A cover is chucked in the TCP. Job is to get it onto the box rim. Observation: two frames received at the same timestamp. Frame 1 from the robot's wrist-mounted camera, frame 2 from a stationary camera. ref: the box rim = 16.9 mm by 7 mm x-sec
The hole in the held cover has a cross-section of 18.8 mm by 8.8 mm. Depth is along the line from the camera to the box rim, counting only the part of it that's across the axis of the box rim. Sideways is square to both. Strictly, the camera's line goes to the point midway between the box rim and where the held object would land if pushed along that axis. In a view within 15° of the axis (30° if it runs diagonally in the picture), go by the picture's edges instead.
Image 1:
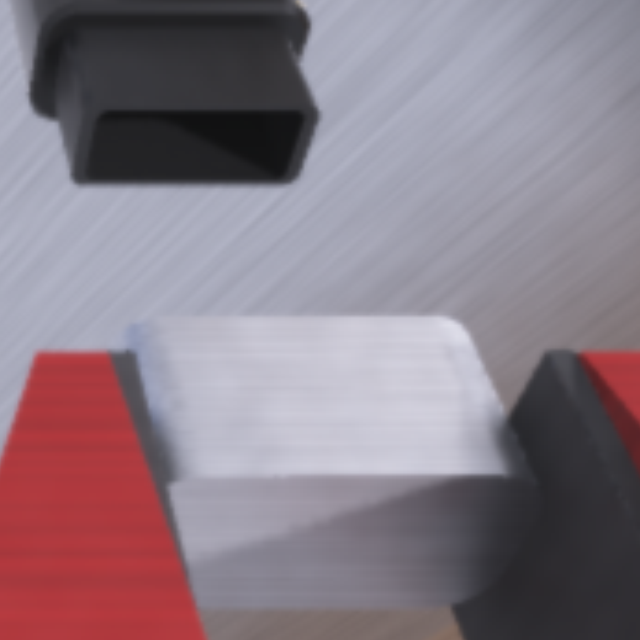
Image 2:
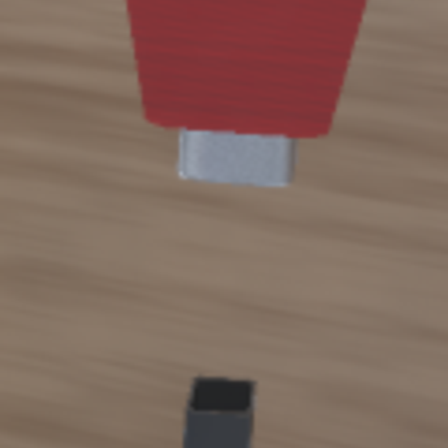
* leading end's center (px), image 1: (270, 385)
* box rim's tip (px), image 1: (193, 146)
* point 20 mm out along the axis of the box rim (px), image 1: (253, 334)
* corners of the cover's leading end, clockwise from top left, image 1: (108, 312), (486, 312), (415, 450), (75, 450)
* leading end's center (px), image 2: (238, 168)
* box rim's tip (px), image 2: (221, 395)
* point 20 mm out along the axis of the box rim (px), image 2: (235, 210)
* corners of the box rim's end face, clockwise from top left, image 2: (193, 375), (257, 380), (251, 416), (184, 411)
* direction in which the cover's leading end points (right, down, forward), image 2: [-0.08, 0.99, 0.12]
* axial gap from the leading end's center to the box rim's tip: 2.45 cm
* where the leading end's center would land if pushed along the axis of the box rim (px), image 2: (221, 395)
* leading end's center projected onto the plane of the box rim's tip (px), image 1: (193, 146)
